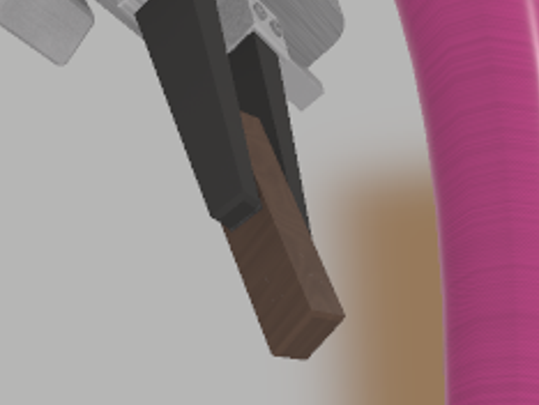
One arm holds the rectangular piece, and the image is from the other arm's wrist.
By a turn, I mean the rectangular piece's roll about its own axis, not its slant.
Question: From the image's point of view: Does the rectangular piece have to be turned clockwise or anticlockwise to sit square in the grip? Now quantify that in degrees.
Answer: Clockwise, 16.2°

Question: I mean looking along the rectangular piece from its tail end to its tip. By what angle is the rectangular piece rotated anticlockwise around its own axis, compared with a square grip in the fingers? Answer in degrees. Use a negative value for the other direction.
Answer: -16.2

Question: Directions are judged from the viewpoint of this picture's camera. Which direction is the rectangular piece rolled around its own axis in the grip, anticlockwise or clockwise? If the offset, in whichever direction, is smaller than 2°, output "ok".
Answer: Anticlockwise
